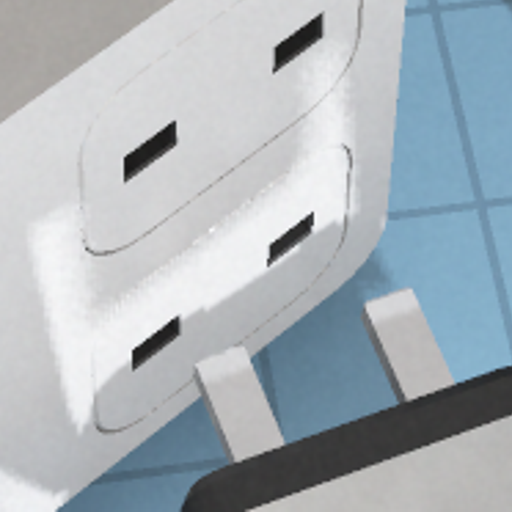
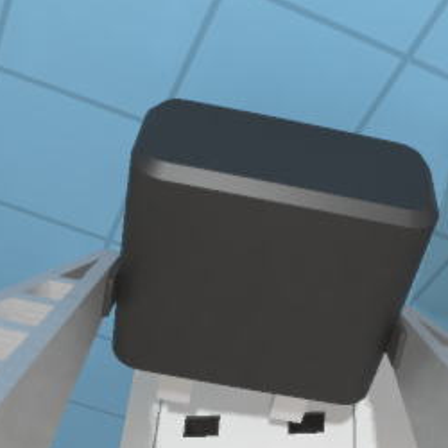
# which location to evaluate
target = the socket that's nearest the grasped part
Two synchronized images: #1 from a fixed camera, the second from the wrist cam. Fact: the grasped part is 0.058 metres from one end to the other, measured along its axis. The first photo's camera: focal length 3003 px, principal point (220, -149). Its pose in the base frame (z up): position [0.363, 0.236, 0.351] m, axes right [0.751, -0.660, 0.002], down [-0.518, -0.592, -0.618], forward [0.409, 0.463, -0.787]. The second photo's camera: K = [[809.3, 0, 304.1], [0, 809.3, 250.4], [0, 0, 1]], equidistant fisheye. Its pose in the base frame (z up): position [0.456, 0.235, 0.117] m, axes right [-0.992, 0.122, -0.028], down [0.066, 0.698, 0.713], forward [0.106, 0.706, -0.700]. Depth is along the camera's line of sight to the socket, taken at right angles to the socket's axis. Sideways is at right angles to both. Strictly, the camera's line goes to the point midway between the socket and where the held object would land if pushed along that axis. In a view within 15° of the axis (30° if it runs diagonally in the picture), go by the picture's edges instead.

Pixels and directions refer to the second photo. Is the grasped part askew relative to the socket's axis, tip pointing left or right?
left

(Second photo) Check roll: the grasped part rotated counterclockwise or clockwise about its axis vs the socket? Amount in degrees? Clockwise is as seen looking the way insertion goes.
0°

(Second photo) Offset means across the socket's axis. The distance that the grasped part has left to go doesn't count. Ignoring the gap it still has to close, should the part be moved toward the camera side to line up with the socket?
No

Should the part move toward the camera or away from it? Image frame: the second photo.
away
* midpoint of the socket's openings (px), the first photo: (224, 290)
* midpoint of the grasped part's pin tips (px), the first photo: (301, 328)
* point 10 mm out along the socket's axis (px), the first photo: (278, 344)
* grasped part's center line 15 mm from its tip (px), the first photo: (349, 439)
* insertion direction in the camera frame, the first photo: [-0.66, -0.59, 0.46]
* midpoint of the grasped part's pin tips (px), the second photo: (229, 404)
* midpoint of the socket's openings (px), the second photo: (253, 424)
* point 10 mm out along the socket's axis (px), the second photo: (244, 397)
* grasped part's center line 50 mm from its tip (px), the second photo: (280, 196)
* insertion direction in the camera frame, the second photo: [0.12, 0.70, 0.71]
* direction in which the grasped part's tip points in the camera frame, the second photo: [-0.22, 0.77, 0.60]
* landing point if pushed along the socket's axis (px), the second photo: (239, 434)
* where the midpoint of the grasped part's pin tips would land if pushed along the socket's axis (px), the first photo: (240, 268)

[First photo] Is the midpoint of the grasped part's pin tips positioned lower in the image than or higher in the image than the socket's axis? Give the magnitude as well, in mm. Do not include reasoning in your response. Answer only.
higher, 3 mm

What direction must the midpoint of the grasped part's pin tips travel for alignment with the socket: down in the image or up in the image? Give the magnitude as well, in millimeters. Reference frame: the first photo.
down, 3 mm
